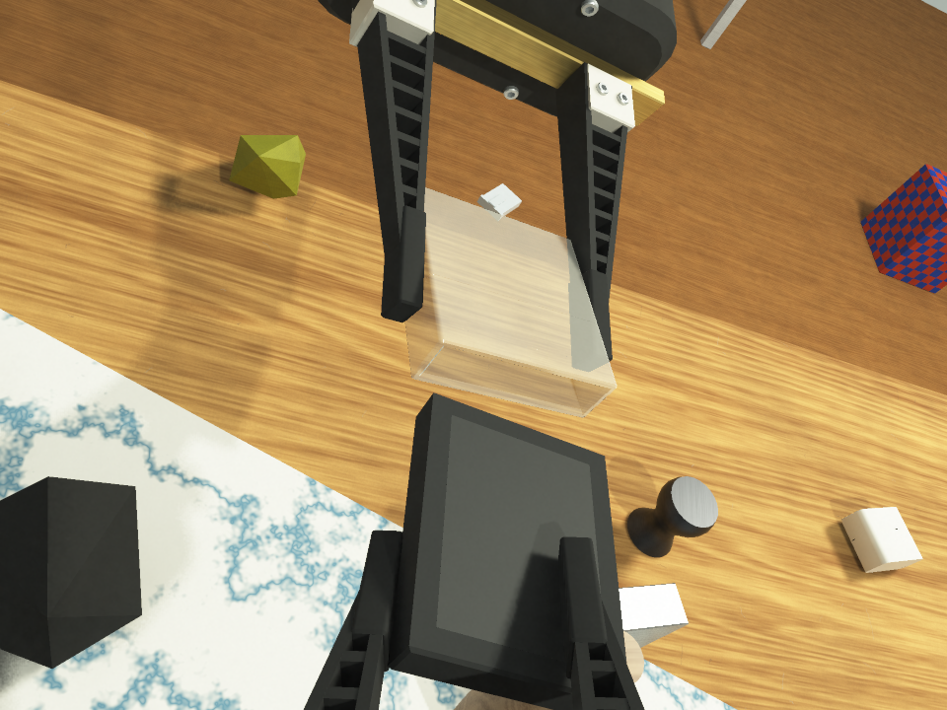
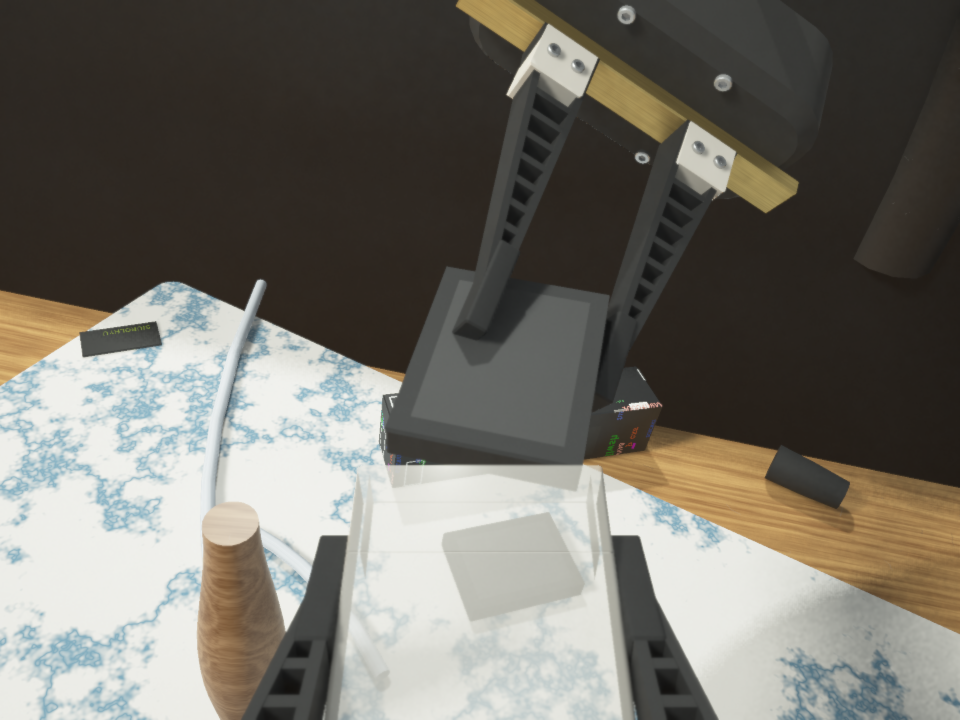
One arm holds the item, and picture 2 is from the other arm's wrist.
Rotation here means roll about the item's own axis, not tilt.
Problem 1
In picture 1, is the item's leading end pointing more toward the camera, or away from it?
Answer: Away

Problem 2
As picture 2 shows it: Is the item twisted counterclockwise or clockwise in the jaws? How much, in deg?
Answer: Counterclockwise, 27°

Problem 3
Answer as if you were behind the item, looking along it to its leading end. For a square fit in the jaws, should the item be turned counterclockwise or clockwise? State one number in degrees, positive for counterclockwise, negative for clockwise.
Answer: 27
